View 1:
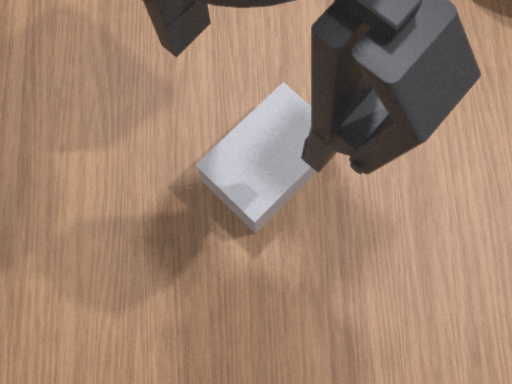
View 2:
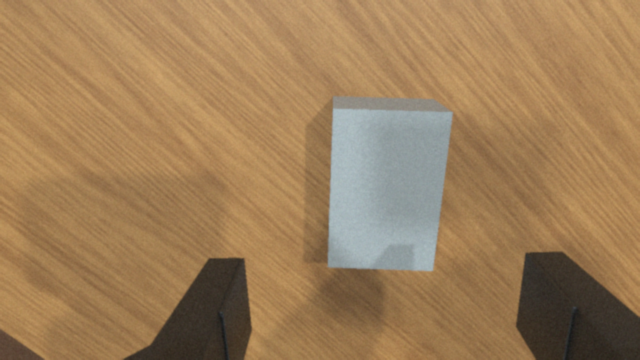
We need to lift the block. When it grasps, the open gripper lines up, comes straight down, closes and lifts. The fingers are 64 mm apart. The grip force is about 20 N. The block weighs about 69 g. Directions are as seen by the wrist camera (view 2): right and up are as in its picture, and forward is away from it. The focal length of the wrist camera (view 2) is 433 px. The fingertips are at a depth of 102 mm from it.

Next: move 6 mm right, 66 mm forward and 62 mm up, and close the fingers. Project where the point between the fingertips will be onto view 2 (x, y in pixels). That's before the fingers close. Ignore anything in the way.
(373, 89)

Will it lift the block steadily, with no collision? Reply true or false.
true

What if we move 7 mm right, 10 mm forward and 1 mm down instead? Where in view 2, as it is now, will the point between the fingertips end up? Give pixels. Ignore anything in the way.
(402, 288)

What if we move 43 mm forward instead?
(364, 259)

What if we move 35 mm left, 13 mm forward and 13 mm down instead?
(243, 327)

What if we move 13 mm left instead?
(328, 292)
